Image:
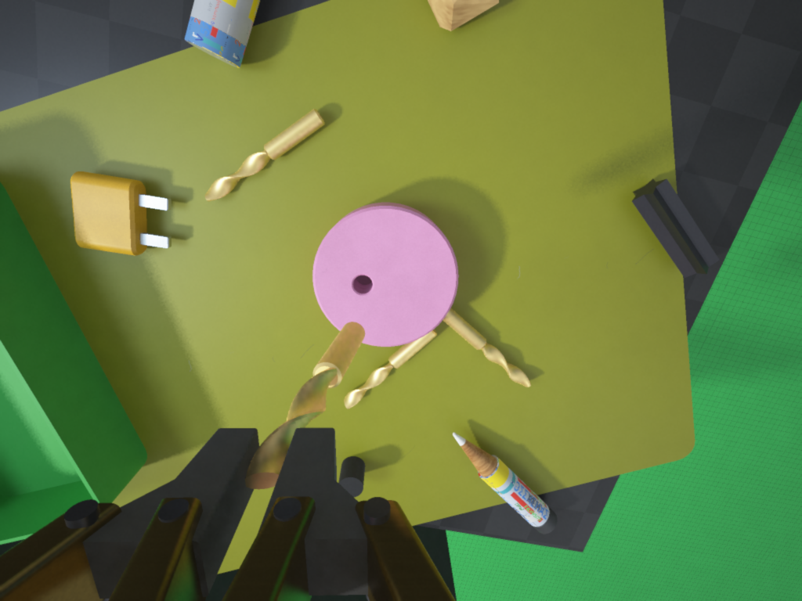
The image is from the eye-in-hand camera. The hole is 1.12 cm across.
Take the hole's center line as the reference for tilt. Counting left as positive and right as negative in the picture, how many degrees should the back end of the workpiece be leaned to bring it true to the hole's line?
-9°

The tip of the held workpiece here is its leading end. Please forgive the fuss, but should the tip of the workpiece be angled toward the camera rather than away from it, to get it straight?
No

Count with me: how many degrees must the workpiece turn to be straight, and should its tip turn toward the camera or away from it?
3 degrees, away from the camera.

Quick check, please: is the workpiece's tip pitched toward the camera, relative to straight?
Yes

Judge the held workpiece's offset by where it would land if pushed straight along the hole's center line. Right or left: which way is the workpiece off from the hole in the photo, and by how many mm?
Right, 1.1 mm

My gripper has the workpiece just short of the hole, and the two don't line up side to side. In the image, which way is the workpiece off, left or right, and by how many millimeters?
Right, 1.1 mm
